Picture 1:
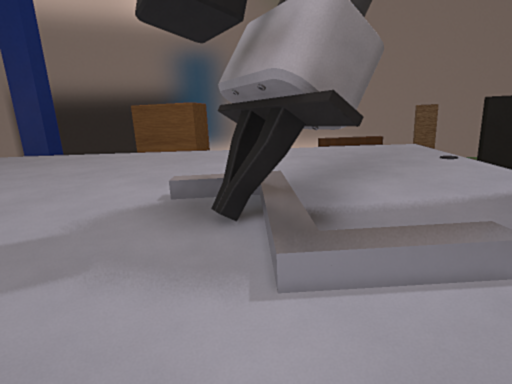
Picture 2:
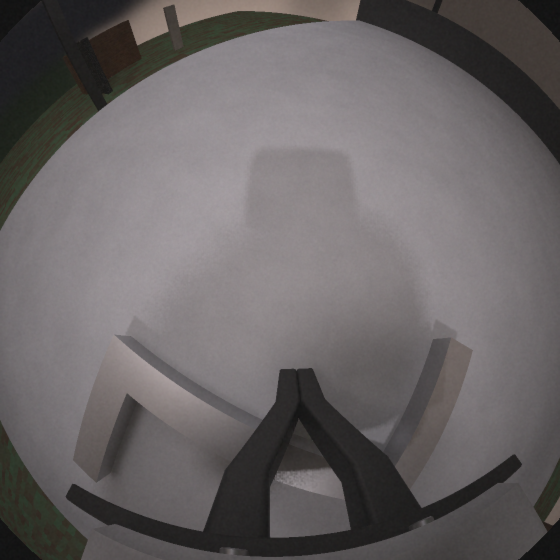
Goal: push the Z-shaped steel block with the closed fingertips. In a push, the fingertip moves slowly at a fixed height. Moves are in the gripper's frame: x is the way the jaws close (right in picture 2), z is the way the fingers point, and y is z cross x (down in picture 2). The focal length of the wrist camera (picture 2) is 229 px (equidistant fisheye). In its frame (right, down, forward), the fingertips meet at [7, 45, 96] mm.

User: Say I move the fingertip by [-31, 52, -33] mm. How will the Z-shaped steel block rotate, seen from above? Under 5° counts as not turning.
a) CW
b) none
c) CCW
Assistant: b

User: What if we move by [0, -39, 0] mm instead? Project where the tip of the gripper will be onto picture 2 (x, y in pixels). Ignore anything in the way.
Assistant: [300, 299]
